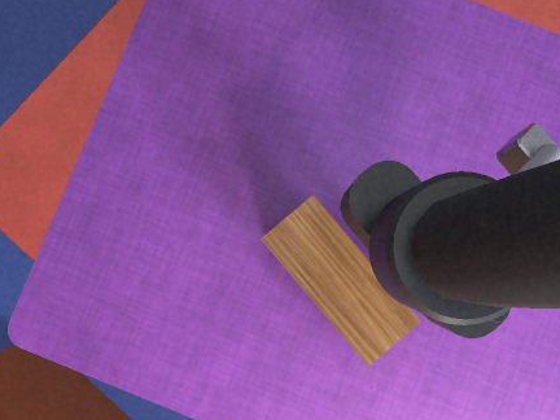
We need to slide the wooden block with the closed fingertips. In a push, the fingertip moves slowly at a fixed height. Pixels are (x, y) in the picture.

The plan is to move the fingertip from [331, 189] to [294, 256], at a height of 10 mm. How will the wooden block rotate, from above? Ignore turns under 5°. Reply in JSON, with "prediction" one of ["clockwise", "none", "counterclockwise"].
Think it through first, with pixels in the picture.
In the picture, it goes mostly down.
The center of mass is at [336, 278].
The push's line passes left of the center of mass.
Pushing down, left of the center of mass, turns it counterclockwise.
Answer: {"prediction": "counterclockwise"}
